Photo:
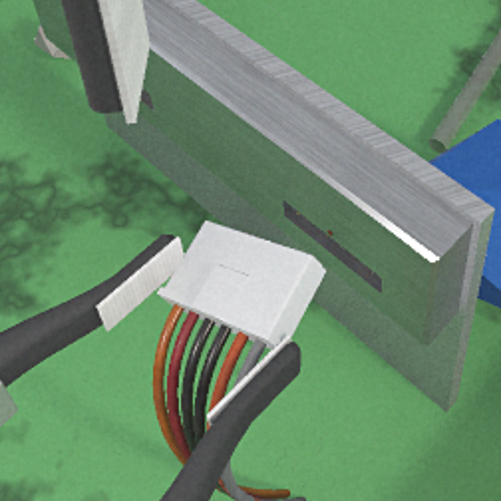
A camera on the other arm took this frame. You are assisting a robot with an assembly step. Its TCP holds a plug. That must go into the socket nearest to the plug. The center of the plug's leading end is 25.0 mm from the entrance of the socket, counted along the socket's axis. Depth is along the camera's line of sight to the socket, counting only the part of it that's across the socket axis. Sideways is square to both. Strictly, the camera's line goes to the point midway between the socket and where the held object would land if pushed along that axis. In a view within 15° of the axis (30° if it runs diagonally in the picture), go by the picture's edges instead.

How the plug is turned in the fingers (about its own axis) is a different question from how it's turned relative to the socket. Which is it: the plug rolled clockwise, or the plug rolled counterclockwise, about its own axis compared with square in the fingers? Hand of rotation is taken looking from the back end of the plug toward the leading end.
Counterclockwise

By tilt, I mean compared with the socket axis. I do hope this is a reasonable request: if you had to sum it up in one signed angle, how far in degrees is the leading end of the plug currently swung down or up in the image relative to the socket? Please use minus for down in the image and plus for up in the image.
+18°

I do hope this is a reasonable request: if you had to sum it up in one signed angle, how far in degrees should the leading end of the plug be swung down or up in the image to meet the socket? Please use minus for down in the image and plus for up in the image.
-18°

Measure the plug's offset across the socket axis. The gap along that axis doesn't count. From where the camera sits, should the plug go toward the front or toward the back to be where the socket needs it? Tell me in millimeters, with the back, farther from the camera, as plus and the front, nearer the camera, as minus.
+29 mm

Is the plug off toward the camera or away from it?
toward

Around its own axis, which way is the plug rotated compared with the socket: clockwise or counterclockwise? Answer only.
Counterclockwise

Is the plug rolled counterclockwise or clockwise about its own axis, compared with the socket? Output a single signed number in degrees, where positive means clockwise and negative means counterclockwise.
-22

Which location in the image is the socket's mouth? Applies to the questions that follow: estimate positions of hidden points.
x=331, y=245

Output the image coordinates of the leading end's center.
x=263, y=244

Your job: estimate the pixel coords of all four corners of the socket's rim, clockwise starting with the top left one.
x=283, y=199, x=382, y=278, x=381, y=293, x=284, y=216

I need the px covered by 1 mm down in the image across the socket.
3.4

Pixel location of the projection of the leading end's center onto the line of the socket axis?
x=271, y=303

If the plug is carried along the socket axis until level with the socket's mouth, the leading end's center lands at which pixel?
x=328, y=184

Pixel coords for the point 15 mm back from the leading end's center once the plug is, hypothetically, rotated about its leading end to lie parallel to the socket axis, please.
x=221, y=282
